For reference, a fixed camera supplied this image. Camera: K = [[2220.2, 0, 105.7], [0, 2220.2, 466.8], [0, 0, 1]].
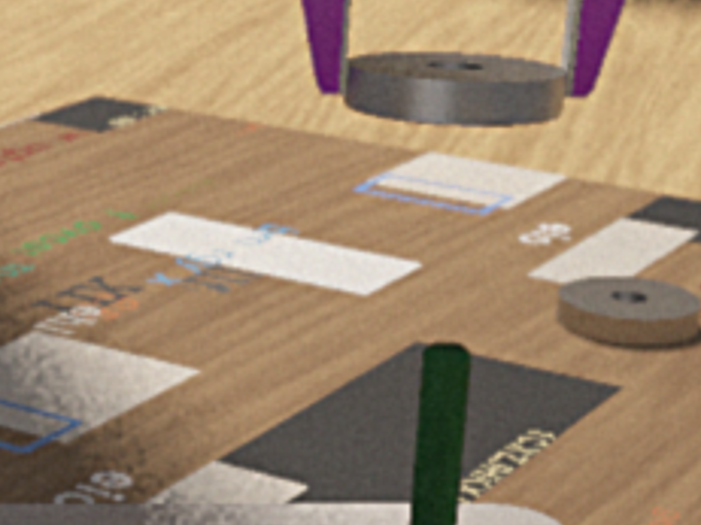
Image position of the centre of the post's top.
(447, 347)
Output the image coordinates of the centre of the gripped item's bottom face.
(452, 109)
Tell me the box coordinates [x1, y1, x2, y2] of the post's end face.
[428, 340, 467, 353]
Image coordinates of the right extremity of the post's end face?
(467, 348)
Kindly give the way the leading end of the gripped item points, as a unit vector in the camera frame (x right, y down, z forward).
[-0.03, 0.95, 0.31]
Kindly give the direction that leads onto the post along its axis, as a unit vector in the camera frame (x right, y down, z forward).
[-0.02, 0.92, 0.38]
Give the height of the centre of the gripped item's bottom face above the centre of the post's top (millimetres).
27
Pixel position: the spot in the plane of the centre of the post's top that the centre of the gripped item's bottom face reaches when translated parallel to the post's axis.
(435, 310)
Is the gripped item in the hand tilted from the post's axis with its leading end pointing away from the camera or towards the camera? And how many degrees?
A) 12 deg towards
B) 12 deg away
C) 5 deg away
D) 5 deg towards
D
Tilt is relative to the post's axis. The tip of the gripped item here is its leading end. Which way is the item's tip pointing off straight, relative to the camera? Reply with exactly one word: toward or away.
toward
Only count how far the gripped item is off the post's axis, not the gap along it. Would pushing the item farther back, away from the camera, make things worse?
Yes
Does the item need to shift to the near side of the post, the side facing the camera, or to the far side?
near
